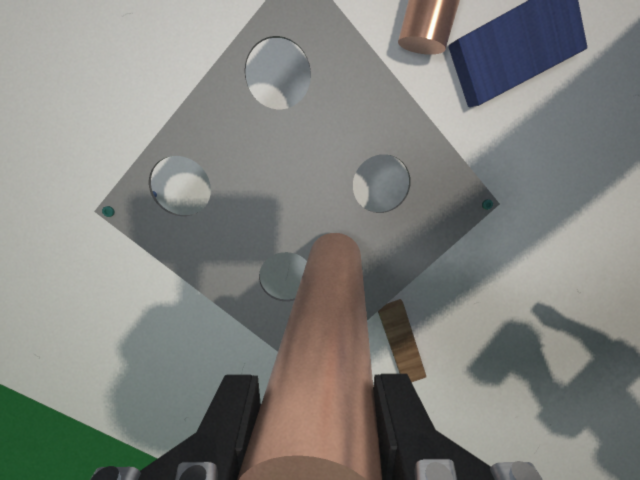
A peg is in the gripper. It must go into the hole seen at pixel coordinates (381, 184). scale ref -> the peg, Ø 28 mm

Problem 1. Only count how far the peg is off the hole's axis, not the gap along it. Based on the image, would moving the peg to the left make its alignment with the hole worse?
Yes
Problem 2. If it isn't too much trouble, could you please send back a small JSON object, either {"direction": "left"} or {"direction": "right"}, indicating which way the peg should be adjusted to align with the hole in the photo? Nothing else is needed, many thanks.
{"direction": "right"}
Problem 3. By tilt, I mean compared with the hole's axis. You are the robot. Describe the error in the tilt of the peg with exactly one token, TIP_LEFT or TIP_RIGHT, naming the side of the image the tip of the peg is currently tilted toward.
TIP_RIGHT
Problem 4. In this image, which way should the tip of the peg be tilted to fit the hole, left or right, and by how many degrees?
Left, 8 degrees
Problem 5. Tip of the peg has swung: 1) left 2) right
2
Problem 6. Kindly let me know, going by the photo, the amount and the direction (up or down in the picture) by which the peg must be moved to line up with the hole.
Up, 37.9 mm
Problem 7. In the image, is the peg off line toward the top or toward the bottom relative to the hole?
Toward the bottom
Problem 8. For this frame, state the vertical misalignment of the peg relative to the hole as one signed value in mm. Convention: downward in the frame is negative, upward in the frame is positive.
-37.9 mm
